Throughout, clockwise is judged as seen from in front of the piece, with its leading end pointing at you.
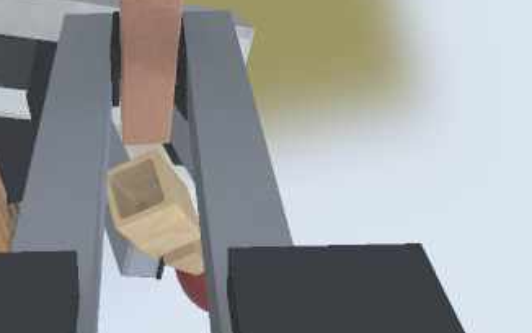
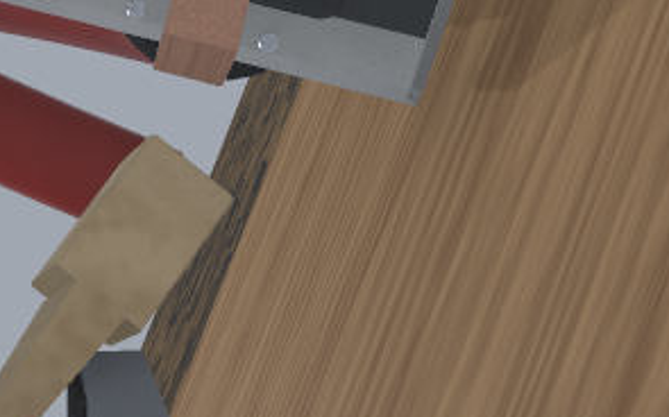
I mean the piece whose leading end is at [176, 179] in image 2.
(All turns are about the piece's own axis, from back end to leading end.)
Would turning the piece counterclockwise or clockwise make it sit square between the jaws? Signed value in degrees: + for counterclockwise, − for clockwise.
-14.4

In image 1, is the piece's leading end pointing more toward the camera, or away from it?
Toward
